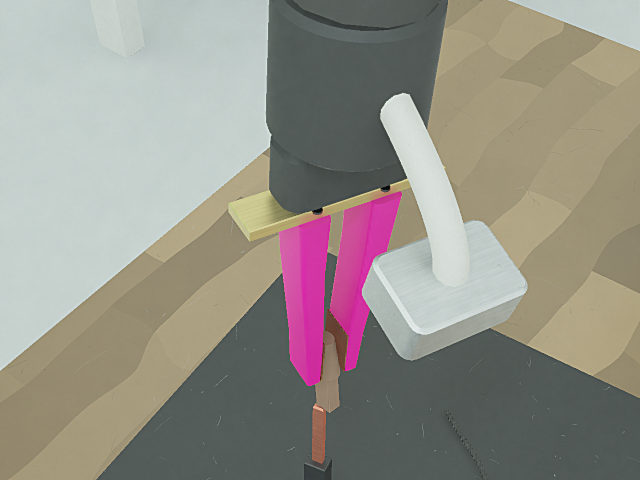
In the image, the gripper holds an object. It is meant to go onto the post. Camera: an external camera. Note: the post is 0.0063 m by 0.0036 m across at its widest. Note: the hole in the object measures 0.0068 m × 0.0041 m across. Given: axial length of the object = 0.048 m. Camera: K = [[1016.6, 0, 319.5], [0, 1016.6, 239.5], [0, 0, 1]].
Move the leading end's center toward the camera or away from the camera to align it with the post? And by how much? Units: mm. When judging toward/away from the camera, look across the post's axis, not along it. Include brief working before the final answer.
Leading end at (328, 404), post at (319, 406)
Gap along the axis ≈ 1.2 mm
Pushed straight on, it lands at (328, 406)
Its miss has a component of 0.4 px away from the camera
Scale that way ≈ 1.46 px/mm
Offset = 0.4 / 1.46 = 0.3 mm
Answer: 0.3 mm toward

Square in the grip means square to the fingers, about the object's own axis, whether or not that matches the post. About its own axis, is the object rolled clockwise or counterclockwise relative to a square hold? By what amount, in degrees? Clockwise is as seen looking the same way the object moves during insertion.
14° counterclockwise

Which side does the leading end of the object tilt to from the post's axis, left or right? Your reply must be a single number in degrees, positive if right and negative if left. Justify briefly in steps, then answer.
Leading end at (328, 404)
30 mm back along its center line: (325, 363)
If it were straight, that would be at (329, 367)
The difference has a component of 4.3 px left
At about 1.94 px/mm, that's 4.3 / 1.94 = 2.2 mm
Its back end leans asin(2.2 / 30) = 4° that way, so its leading end points right
Answer: 4

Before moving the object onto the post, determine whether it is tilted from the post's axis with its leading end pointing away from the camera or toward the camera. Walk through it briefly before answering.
If it were straight, the object would be seen about 40° from end-on
It's seen about 44° from end-on
Its back end leans 44 - 40 = 4° away from the camera, so its leading end points toward the camera
Answer: Toward

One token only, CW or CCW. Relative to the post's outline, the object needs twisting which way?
CCW

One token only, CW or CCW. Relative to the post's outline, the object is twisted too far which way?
CW

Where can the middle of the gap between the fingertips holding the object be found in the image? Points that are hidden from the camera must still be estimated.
(322, 362)

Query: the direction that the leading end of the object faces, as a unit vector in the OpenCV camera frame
[0.05, 0.80, 0.59]
